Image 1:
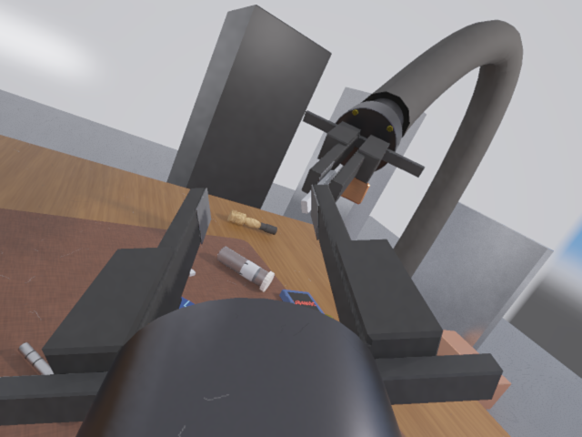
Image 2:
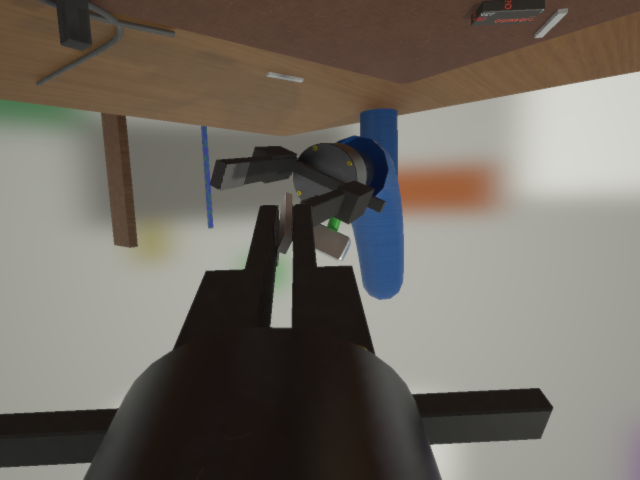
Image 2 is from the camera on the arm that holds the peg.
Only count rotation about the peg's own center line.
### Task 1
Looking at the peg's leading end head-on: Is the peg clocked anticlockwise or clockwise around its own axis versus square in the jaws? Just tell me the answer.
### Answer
Anticlockwise
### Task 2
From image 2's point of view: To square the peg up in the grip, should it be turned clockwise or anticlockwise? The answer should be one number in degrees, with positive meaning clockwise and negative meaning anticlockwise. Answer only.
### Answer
-26
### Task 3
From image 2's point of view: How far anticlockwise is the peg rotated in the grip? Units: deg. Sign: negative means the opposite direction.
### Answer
-26
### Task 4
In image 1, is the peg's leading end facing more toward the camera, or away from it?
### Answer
Toward
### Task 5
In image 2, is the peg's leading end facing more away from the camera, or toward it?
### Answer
Away
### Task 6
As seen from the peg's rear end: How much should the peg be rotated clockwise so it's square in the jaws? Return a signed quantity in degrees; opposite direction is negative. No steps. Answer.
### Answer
-26
